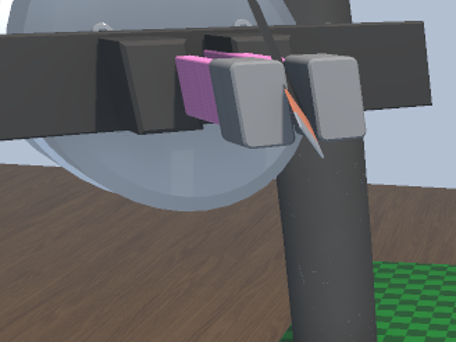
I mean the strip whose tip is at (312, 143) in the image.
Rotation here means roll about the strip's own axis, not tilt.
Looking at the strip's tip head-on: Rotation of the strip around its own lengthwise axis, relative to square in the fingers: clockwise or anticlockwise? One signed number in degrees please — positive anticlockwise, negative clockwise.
32

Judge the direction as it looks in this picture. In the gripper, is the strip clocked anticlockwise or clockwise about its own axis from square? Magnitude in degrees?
Anticlockwise, 32 degrees
